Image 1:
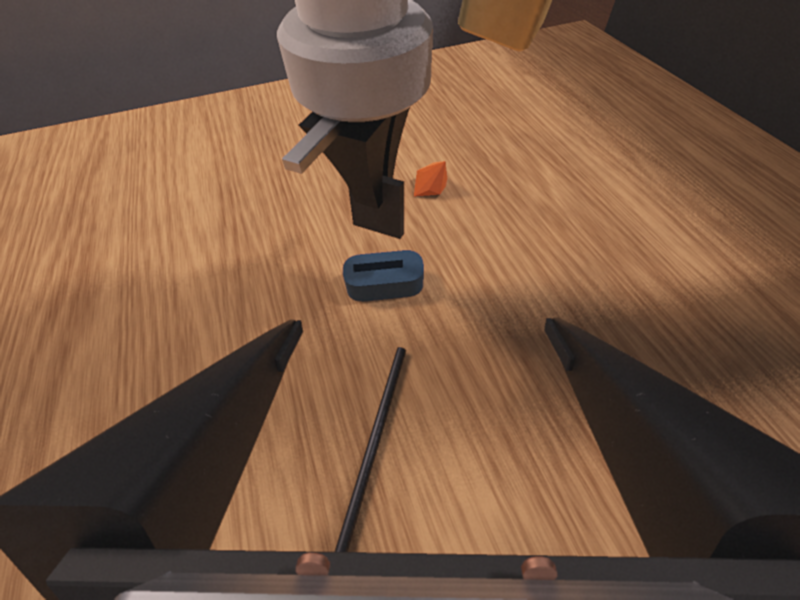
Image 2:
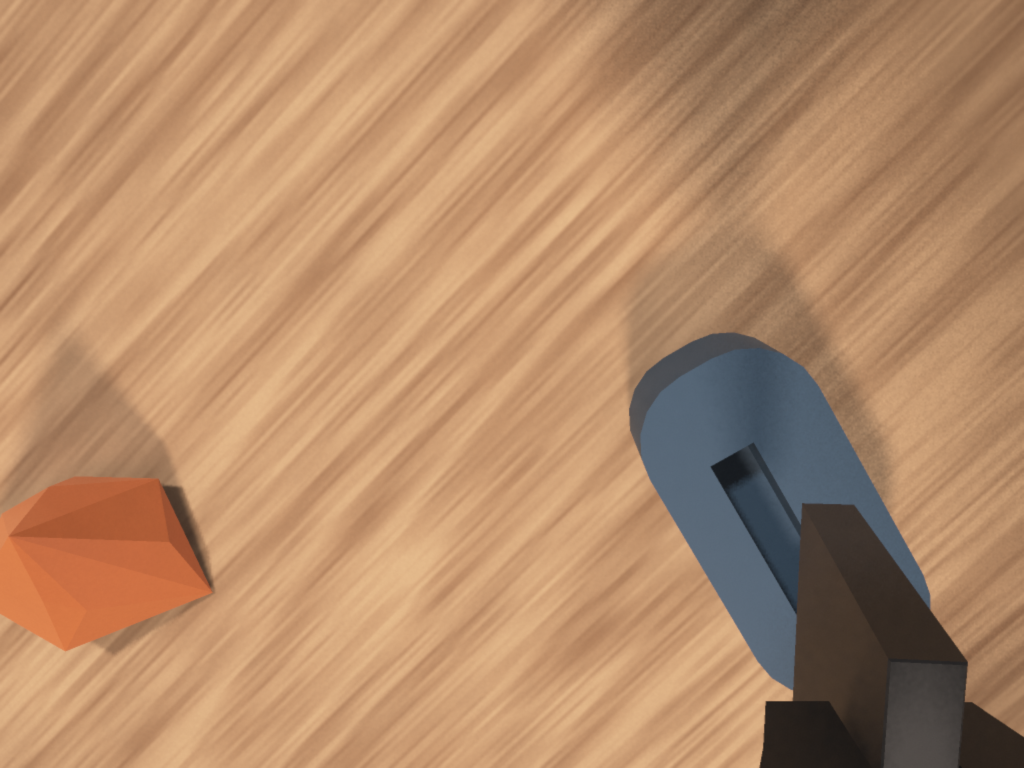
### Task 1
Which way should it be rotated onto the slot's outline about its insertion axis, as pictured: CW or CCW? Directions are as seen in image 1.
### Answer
CCW

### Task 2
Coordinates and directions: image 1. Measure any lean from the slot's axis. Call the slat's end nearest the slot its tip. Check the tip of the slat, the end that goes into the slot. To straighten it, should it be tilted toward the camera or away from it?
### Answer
Away from it

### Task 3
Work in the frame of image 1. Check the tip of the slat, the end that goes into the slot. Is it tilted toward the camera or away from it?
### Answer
Toward the camera

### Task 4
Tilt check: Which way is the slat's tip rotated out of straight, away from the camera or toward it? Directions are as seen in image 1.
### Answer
The tip is rotated 5° toward the camera.

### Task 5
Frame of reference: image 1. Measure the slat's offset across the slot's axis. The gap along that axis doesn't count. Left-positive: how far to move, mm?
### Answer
3.1 mm

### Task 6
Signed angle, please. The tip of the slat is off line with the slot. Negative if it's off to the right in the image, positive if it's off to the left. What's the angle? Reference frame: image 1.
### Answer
2°

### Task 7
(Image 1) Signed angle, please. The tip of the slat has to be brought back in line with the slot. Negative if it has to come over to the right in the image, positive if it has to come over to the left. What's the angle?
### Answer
-2°

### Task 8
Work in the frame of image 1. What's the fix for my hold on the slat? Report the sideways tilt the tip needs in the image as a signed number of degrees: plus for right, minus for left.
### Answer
2°

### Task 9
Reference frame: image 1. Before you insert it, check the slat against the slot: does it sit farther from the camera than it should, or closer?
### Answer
Farther

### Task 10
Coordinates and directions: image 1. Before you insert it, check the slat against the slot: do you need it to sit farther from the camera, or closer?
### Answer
Closer

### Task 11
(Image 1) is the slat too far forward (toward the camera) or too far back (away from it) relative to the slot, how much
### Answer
too far back, 3.5 mm
